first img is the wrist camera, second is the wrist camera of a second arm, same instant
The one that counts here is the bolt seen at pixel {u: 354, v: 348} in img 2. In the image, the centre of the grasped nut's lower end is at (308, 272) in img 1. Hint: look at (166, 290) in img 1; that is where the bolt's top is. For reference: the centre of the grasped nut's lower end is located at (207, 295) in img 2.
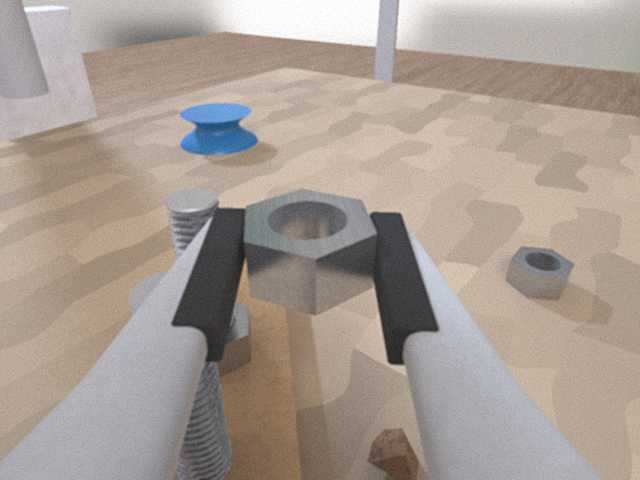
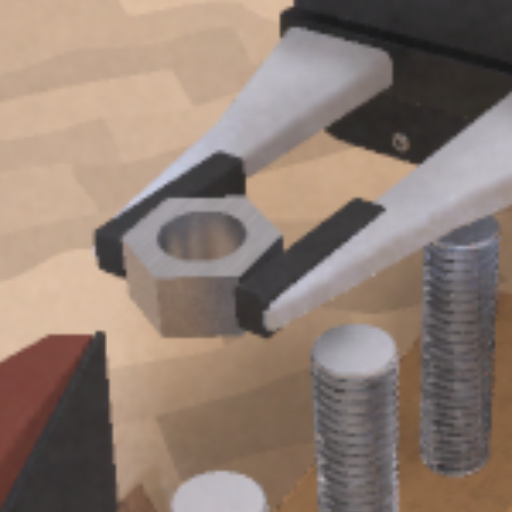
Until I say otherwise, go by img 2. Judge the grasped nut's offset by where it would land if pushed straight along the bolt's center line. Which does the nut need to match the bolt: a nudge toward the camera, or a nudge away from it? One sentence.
It needs a nudge toward the camera.
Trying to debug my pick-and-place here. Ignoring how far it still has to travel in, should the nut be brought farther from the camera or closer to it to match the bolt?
Closer
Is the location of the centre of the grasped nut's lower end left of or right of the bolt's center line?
left
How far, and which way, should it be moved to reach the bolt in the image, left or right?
26.2 mm right
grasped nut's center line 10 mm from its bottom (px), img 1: (308, 233)
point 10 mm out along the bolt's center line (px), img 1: (157, 250)
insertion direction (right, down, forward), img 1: [0.00, 0.85, 0.52]
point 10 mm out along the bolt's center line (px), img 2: (353, 303)
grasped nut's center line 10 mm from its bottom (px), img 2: (203, 251)
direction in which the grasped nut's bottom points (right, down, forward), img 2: [-0.01, 0.87, 0.49]
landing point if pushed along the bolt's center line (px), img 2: (207, 301)
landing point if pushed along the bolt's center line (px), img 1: (308, 277)
